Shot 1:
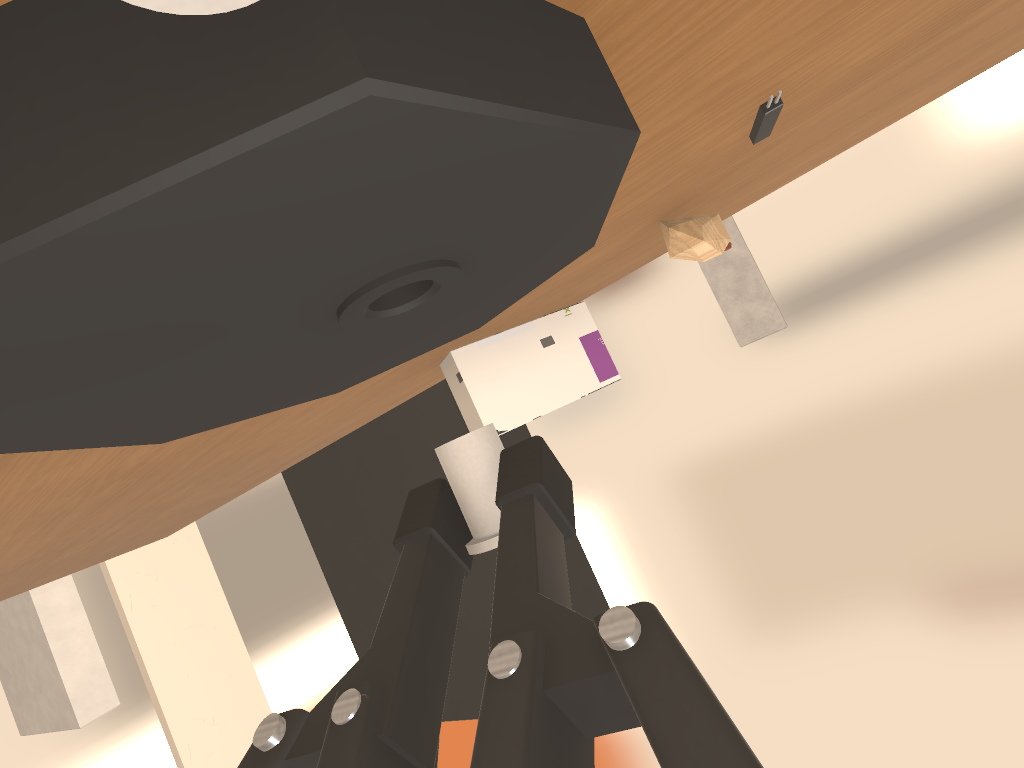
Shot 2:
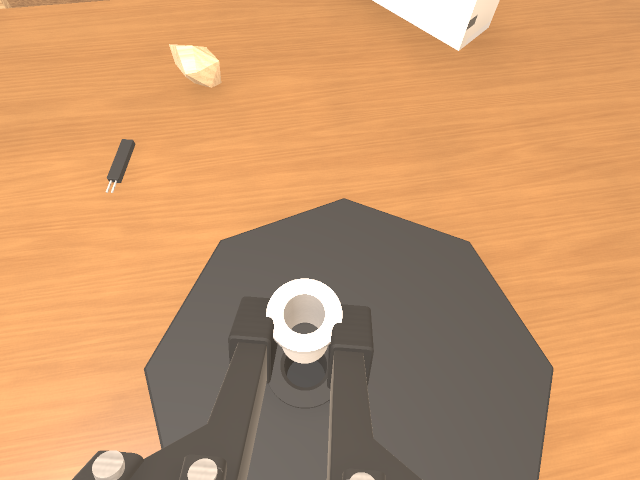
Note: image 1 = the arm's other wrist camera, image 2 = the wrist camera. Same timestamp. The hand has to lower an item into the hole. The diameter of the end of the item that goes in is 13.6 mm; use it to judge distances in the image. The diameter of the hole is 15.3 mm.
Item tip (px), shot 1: (463, 435)
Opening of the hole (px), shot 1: (403, 300)
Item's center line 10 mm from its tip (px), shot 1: (482, 479)
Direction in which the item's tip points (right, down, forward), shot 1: [-0.41, -0.91, 0.07]
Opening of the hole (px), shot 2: (305, 364)
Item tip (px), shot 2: (304, 339)
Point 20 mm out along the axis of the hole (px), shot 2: (305, 349)
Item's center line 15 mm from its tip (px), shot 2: (304, 323)
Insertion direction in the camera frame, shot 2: [-0.02, 0.48, 0.88]
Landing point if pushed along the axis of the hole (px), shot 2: (305, 364)
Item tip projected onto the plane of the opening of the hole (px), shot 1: (403, 300)
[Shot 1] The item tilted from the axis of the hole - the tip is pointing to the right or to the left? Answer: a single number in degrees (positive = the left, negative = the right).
0
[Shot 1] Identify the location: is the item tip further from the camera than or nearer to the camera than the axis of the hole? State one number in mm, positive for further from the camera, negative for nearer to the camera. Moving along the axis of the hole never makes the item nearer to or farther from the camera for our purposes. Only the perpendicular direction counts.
-0.2
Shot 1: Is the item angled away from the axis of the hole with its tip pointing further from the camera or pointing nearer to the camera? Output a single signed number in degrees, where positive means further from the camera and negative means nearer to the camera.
0
